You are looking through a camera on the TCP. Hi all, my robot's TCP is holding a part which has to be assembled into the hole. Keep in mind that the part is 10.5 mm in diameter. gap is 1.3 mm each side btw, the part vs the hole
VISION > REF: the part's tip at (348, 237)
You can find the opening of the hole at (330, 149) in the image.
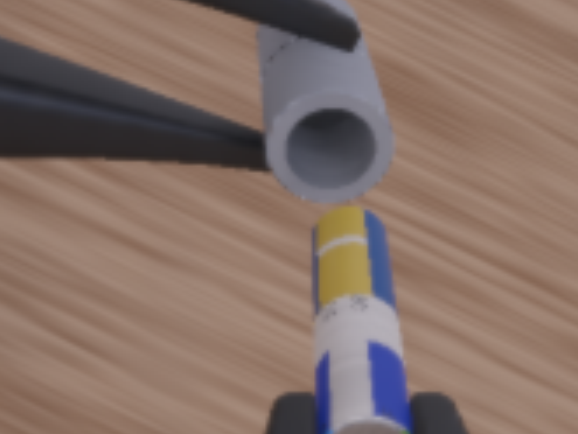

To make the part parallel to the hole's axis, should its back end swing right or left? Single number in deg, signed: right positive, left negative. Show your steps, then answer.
Leading end at (348, 237)
30 mm back along its center line: (359, 373)
If it were straight, that would be at (374, 374)
The difference has a component of 14.0 px left
At about 8.63 px/mm, that's 14.0 / 8.63 = 1.6 mm
Its back end leans asin(1.6 / 30) = 3° that way, so its leading end points right
=> 3

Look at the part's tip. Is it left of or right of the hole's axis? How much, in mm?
right, 0.2 mm

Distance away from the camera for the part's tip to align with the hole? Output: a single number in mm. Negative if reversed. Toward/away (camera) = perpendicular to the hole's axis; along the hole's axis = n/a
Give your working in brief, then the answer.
Leading end at (348, 237), hole at (330, 149)
Gap along the axis ≈ 11.4 mm
Pushed straight in, it lands at (341, 196)
Its miss has a component of 48.7 px away from the camera
Scale that way ≈ 6.04 px/mm
Offset = 48.7 / 6.04 = 8.1 mm
=> -8.1

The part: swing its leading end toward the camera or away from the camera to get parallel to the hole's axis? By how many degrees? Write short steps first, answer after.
If it were straight, the part would be seen about 32° from end-on
It's seen about 32° from end-on
Its back end leans 32 - 32 = 0°
=> 0°
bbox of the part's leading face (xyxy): [312, 206, 385, 268]
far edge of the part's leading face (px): (354, 268)
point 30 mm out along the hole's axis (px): (352, 263)
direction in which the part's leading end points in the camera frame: [0.02, -0.59, 0.81]
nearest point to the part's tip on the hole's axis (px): (338, 188)
